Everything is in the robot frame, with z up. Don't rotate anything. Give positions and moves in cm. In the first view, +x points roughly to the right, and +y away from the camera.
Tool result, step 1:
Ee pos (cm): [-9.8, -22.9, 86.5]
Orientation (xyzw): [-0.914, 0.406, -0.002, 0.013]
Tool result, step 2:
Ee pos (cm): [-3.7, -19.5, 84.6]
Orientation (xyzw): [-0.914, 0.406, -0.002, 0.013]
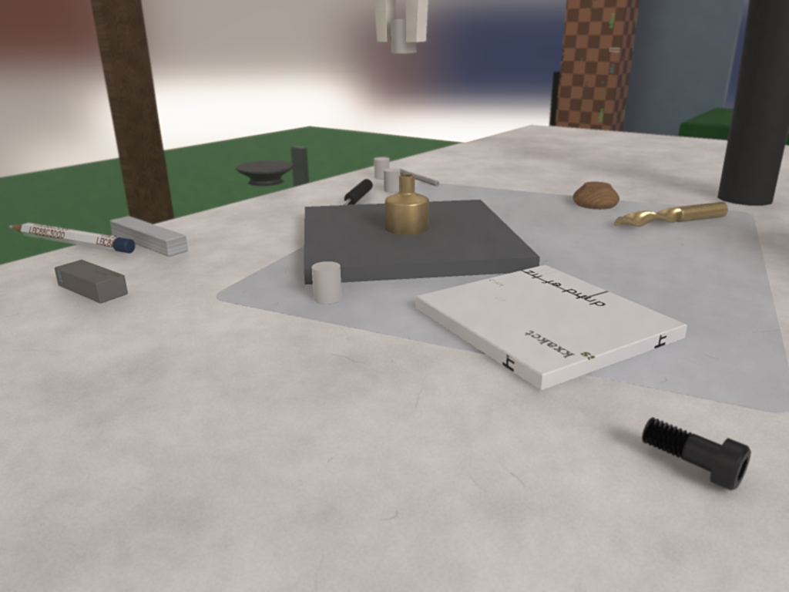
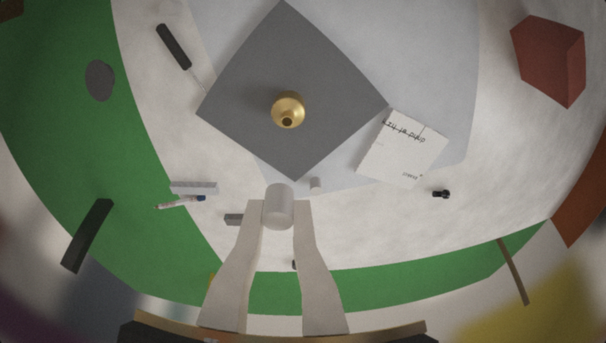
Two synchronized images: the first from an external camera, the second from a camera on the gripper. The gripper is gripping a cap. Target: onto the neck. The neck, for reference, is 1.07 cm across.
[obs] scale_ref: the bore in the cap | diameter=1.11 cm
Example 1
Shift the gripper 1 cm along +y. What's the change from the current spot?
[0.0, 1.0, 0.0]
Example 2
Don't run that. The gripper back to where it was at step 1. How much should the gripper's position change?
[-6.1, -3.4, 1.9]
